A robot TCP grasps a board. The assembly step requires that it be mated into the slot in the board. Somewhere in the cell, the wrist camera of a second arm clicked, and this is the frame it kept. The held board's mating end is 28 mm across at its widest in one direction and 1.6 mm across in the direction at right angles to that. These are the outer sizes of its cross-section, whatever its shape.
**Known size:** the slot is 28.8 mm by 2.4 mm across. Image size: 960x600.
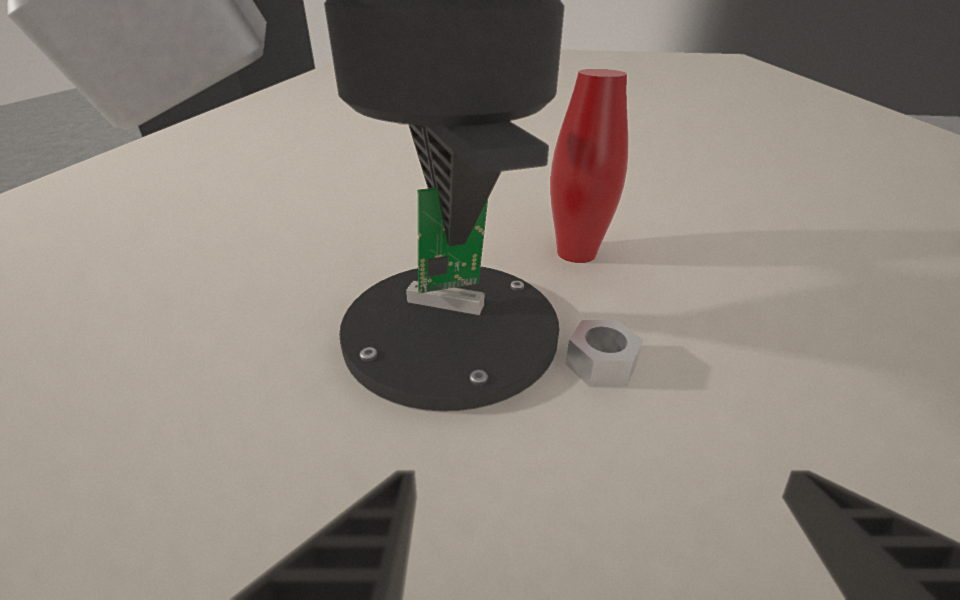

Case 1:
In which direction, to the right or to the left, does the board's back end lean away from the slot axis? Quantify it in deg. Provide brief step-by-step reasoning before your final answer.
Lower end at (448, 287)
20 mm back along its center line: (450, 252)
If it were straight, that would be at (447, 248)
The difference has a component of 3.2 px to the right
At about 2.38 px/mm, that's 3.2 / 2.38 = 1.3 mm
Its back end leans asin(1.3 / 20) = 4° that way, so its lower end points to the left
=> right, 4°

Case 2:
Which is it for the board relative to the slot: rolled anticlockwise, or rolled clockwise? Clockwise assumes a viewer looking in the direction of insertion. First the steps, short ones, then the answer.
Across its lower end, its midline runs from (418, 292) to (478, 282)
Matched to the slot, that would run from (419, 279) to (478, 295)
So it's rolled about 36° anticlockwise
=> anticlockwise

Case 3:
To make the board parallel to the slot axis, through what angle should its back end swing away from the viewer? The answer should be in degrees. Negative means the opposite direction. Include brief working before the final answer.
If it were straight, the board would be seen about 57° from end-on
It's seen about 48° from end-on
Its back end leans 57 - 48 = 9° toward the viewer, so its lower end points away from the viewer
=> 9

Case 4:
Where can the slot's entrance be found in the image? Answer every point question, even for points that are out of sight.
(445, 290)

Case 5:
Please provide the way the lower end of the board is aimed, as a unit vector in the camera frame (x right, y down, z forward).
[-0.09, 0.72, 0.68]

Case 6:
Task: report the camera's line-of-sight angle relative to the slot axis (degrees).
57°

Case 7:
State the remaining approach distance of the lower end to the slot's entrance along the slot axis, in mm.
2.2 mm

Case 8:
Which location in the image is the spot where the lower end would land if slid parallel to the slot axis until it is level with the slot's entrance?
(449, 291)
